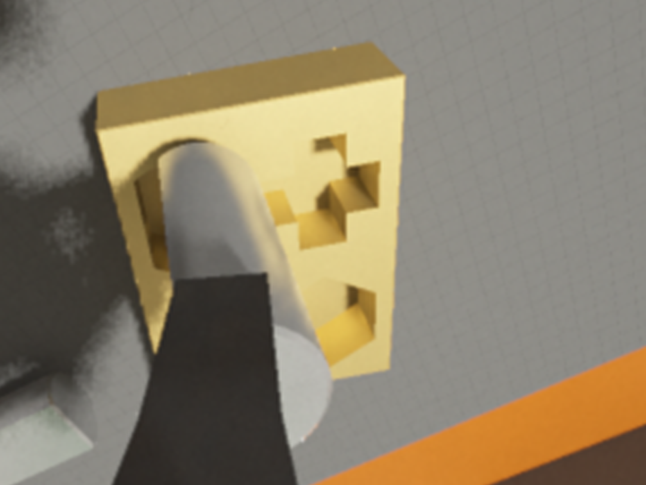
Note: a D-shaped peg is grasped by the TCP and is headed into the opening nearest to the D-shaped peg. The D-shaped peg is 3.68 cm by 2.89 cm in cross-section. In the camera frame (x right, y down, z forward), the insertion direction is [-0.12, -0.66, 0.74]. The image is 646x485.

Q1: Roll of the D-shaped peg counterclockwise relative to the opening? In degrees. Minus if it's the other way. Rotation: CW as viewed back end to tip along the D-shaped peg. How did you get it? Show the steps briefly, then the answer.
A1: Across its tip, its midline runs from (156, 207) to (243, 196)
Matched to the opening, that would run from (156, 210) to (243, 194)
So it's rolled about 3° clockwise
So: -3
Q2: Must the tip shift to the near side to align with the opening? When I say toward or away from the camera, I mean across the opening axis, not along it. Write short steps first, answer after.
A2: Tip at (200, 202), opening at (179, 220)
Gap along the axis ≈ 11.2 mm
Pushed straight in, it lands at (196, 185)
Its miss has a component of 31.8 px to the near side
Scale that way ≈ 2.9 px/mm
Offset = 31.8 / 2.9 = 11.0 mm
So: No
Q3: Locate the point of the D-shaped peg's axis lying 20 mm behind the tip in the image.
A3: (206, 233)
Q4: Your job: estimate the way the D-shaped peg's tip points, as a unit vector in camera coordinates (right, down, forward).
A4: [-0.11, -0.63, 0.76]
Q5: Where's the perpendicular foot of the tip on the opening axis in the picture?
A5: (182, 238)
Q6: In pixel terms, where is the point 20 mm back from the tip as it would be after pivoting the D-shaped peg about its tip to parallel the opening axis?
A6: (207, 235)
